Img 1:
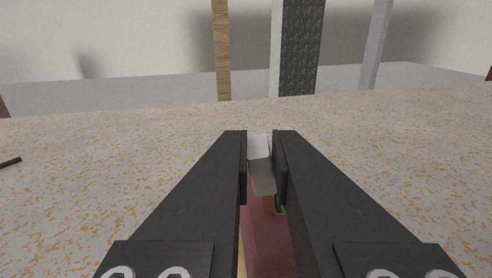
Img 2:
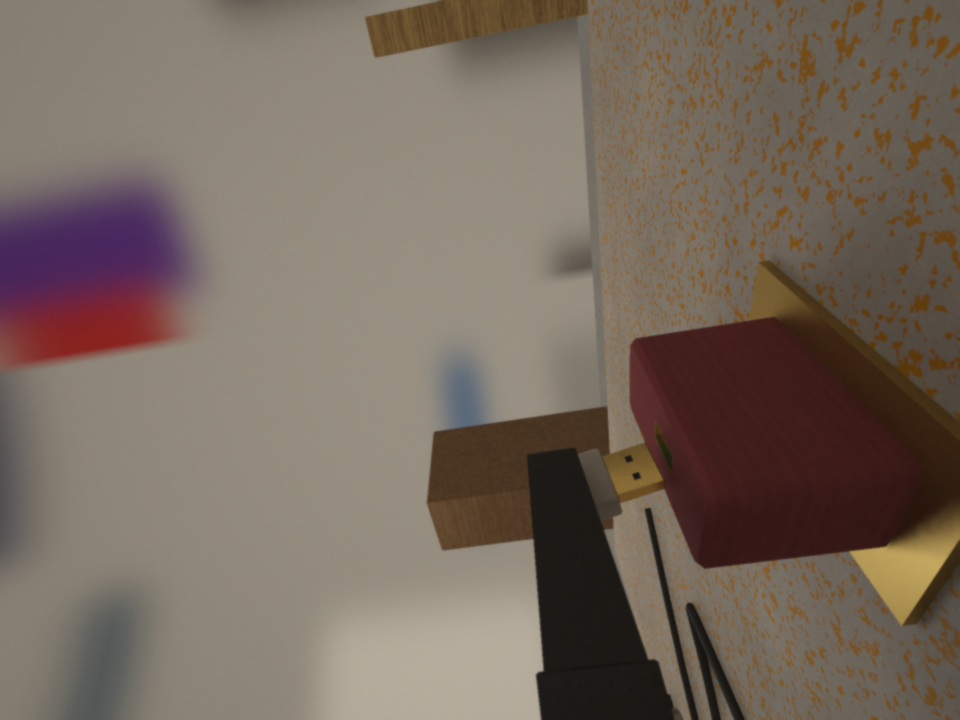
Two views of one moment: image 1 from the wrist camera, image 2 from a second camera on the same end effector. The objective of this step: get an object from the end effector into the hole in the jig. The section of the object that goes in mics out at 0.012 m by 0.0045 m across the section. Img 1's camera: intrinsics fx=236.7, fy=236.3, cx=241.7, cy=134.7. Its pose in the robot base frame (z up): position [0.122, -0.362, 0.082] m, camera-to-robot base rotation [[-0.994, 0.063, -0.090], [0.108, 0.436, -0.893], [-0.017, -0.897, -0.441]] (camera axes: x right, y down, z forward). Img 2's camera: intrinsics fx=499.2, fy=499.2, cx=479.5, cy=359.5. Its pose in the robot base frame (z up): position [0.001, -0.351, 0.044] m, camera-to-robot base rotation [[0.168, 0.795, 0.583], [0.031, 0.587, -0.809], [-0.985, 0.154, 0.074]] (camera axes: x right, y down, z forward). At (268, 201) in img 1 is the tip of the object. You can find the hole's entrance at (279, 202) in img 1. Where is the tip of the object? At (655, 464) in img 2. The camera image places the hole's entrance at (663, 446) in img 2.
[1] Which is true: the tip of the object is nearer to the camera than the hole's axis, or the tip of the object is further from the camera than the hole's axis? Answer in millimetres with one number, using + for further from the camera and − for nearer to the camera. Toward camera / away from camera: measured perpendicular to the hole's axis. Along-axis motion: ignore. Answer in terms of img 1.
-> -2.6
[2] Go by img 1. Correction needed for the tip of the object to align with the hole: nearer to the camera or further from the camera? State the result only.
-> Further
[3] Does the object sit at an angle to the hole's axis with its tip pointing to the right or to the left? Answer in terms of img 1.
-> Right
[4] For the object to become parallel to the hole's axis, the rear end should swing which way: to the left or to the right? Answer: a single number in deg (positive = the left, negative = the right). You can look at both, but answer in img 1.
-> -10
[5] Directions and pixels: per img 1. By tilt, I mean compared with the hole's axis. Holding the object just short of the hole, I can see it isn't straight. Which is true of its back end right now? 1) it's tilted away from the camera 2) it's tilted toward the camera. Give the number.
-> 2
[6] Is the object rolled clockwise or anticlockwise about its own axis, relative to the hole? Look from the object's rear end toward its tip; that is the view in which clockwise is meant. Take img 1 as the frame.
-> Clockwise
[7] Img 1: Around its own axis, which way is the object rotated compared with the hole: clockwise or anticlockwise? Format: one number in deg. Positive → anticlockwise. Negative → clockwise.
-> -8
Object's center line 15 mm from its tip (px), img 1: (263, 175)
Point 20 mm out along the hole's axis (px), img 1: (281, 163)
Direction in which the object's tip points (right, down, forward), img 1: [0.20, 0.83, 0.52]
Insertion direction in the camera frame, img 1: [0.02, 0.90, 0.44]
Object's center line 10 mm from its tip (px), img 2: (617, 477)
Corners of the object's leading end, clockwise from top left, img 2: (645, 441), (664, 480), (666, 489), (647, 450)
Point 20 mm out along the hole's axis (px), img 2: (583, 457)
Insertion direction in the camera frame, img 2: [0.99, -0.15, -0.07]
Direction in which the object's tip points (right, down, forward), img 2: [0.93, -0.35, -0.12]
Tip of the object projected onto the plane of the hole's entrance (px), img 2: (664, 463)
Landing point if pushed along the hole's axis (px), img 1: (268, 206)
